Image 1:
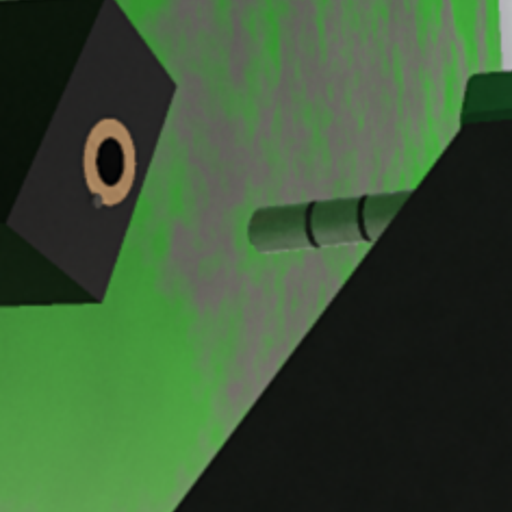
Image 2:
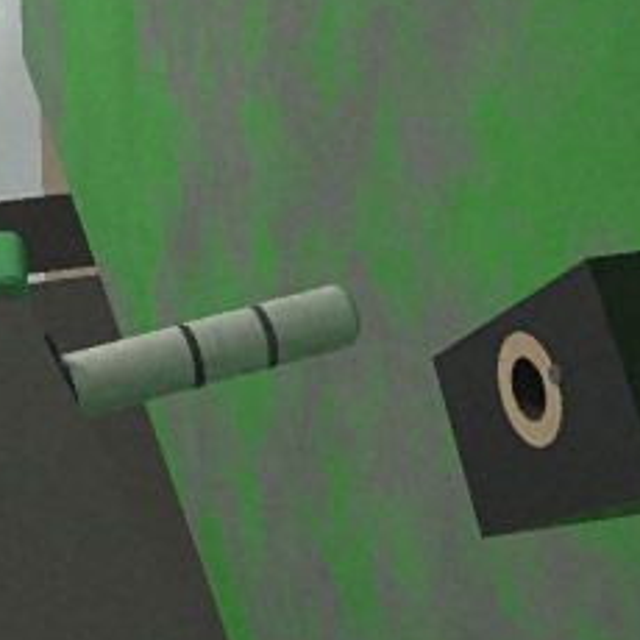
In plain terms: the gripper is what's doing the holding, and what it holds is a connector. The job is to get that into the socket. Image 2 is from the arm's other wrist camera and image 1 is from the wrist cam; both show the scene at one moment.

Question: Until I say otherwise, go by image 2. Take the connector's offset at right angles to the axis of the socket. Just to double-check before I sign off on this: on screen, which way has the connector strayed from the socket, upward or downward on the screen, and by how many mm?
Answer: Upward, 10 mm
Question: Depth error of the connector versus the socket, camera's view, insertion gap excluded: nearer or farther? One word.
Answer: nearer
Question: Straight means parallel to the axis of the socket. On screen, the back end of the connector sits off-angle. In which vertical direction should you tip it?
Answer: Up
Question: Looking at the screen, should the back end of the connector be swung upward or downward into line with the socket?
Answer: upward
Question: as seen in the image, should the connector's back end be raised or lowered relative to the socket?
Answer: it should be raised.
